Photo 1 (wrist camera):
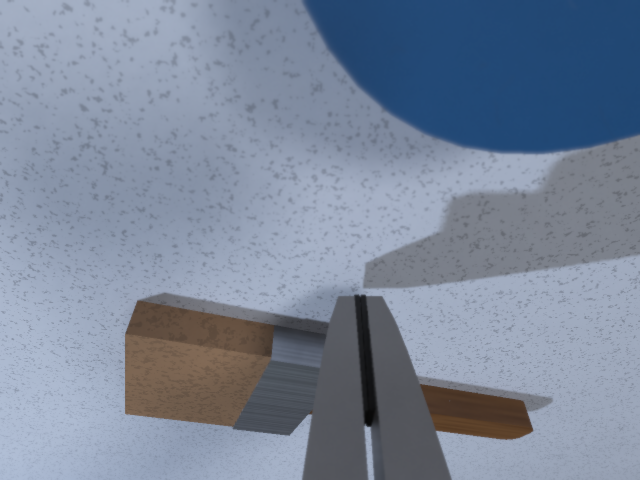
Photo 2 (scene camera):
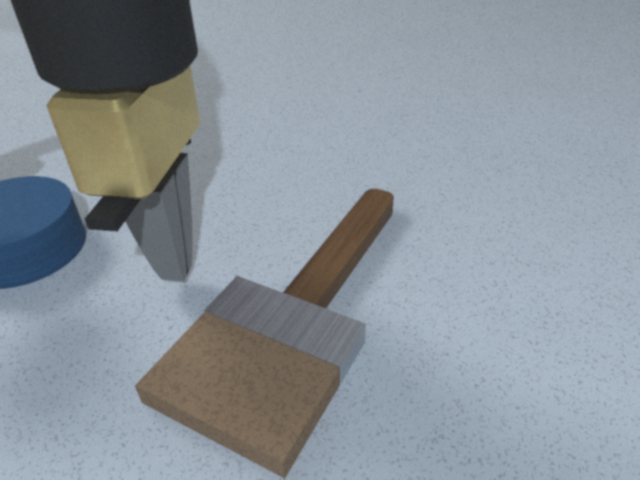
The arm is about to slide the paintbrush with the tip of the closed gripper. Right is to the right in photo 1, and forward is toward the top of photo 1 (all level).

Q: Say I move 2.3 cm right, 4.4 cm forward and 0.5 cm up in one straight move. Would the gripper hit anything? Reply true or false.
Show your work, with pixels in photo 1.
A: Path of the gripper's tip: (358, 305) to (489, 202)
Height above the table: 0.8 cm to 1.3 cm
Nothing is in the way.
Answer: false
